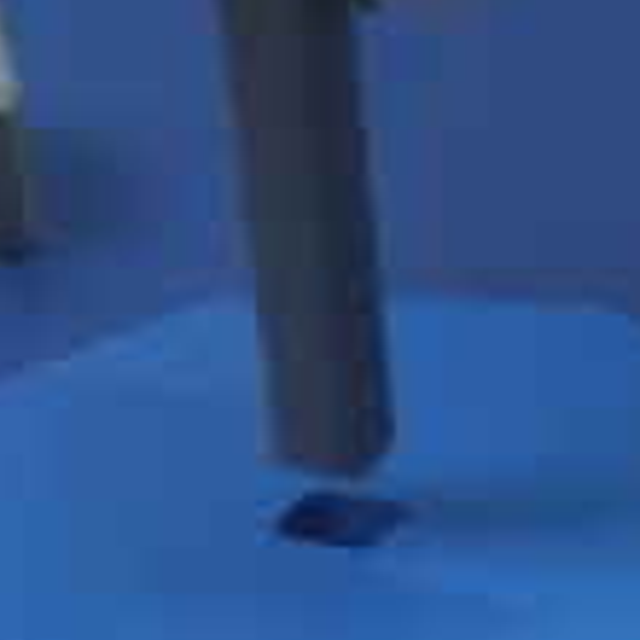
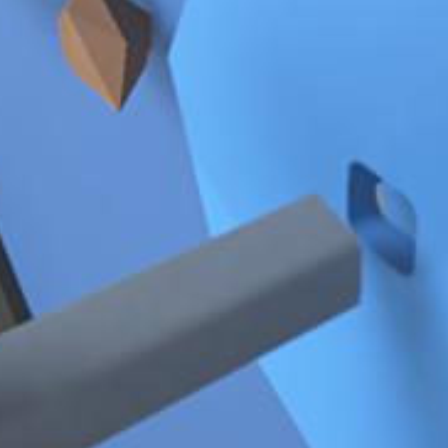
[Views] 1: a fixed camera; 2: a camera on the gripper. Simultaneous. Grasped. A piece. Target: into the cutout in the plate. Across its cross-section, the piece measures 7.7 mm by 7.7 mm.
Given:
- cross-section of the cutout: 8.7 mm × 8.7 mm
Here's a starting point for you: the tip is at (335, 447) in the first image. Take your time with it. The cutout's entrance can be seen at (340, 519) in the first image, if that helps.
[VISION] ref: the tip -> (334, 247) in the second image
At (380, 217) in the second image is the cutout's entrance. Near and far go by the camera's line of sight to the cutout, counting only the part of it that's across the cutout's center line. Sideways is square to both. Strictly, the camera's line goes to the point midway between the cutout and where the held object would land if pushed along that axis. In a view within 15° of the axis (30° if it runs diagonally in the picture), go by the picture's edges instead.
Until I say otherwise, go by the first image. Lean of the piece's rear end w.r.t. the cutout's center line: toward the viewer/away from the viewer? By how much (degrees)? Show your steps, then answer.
Tip at (335, 447)
30 mm back along its center line: (292, 74)
If it were straight, that would be at (303, 53)
The difference has a component of 17.8 px toward the viewer
At about 4.91 px/mm, that's 17.8 / 4.91 = 3.6 mm
Its rear end leans asin(3.6 / 30) = 7° that way, so its tip points away from the viewer
Answer: Toward, 7°

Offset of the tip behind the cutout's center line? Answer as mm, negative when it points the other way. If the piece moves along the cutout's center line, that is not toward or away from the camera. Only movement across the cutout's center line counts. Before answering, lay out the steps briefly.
The first image: tip at (335, 447), cutout at (340, 519)
The second image: tip at (334, 247), cutout at (380, 217)
Let g be the gap along the axis, d the offset away from the first image's camera, and s the offset to the right in the first image
s ≈ 0.1 mm
In the first image it looks 5.4 mm out along the axis: 0.9 g + 0.43 d = 5.4
In the second image it looks 4.9 mm out along the axis: 0.83 g - 0.5 d + 0.25 s = 4.9
Solving: g = 5.9 mm, d = 0.1 mm
Answer: 0.1

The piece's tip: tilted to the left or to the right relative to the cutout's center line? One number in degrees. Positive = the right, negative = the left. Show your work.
Tip at (335, 447)
30 mm back along its center line: (292, 74)
If it were straight, that would be at (303, 53)
The difference has a component of 13.4 px to the left
At about 14.39 px/mm, that's 13.4 / 14.39 = 0.9 mm
Its rear end leans asin(0.9 / 30) = 2° that way, so its tip points to the right
Answer: 2
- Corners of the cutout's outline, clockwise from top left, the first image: (264, 533), (312, 487), (415, 506), (369, 552)
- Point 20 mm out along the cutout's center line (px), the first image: (320, 270)
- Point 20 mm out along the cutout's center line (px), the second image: (206, 326)
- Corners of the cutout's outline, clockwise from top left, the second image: (348, 152), (418, 206), (413, 285), (345, 227)
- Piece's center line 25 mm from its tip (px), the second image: (72, 377)
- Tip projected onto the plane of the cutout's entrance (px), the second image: (381, 218)
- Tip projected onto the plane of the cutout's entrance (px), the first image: (341, 519)

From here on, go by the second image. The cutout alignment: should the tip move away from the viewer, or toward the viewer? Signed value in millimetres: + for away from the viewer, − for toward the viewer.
0.1
